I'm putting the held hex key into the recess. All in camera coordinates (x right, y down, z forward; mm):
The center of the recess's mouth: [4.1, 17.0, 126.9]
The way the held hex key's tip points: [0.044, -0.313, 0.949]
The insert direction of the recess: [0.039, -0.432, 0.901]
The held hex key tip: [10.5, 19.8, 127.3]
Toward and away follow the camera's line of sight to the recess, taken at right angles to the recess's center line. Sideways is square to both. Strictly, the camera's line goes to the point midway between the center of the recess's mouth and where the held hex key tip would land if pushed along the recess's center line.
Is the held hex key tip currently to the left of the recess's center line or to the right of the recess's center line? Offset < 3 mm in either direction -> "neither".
Right

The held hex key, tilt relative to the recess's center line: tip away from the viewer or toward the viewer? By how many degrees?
7.4° away

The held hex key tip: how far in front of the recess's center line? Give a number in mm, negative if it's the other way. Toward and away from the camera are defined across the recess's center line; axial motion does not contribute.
-3.0
